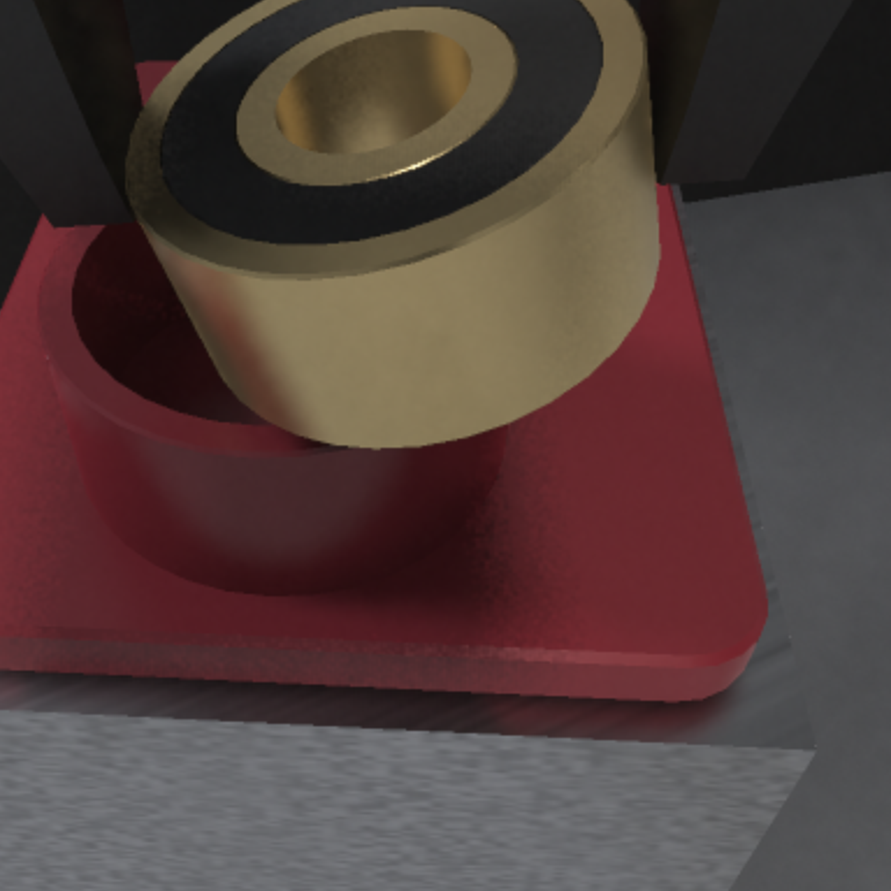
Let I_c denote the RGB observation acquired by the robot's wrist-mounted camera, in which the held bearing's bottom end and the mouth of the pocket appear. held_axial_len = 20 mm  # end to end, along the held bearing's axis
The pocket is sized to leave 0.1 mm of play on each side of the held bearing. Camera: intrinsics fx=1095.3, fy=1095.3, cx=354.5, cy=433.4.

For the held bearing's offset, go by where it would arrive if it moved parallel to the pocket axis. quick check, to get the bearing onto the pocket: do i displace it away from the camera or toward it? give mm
away from the camera, 9 mm

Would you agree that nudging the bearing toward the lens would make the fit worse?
Yes

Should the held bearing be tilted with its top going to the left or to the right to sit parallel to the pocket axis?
Right

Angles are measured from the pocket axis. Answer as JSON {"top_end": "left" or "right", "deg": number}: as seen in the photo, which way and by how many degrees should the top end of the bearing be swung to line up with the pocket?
{"top_end": "right", "deg": 14}

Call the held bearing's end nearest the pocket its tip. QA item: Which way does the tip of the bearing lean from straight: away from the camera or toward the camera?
The tip leans 3° away from the camera.

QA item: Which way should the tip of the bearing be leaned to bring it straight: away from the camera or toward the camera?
The tip should be leaned 3° toward the camera.
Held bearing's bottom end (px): (422, 266)
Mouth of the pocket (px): (281, 274)
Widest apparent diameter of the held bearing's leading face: 464 px
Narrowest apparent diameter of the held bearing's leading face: 307 px
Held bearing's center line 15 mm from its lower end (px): (384, 134)
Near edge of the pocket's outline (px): (274, 425)
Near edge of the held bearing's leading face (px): (441, 442)
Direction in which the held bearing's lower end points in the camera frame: [0.26, 0.62, 0.74]
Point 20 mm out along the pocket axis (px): (268, 100)
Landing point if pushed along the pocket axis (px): (420, 327)
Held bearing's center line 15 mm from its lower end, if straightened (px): (428, 123)
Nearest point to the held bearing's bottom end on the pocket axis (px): (276, 214)
